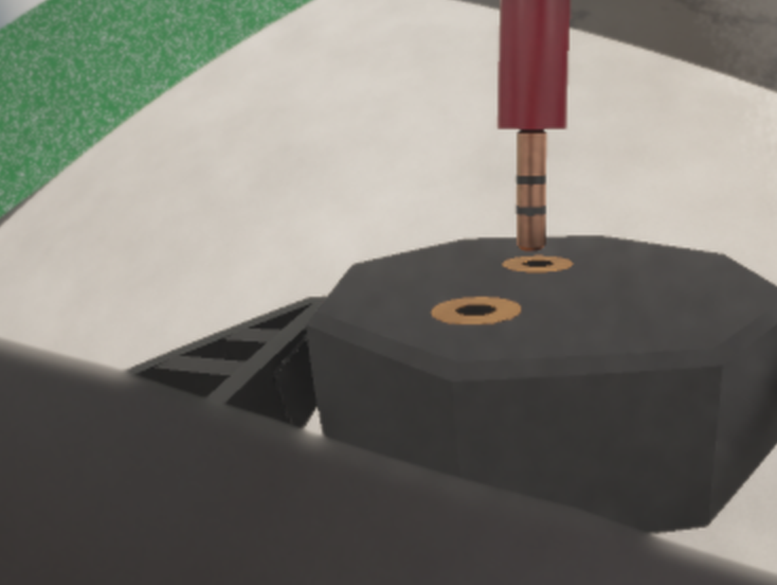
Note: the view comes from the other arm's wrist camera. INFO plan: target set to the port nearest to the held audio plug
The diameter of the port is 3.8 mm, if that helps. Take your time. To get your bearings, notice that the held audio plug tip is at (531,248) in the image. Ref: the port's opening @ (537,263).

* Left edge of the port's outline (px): (521,263)
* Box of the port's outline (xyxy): [521, 260, 553, 267]
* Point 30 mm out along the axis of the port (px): (541,8)
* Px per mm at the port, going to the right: 8.4
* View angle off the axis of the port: 77°
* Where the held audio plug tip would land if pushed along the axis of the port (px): (531,265)
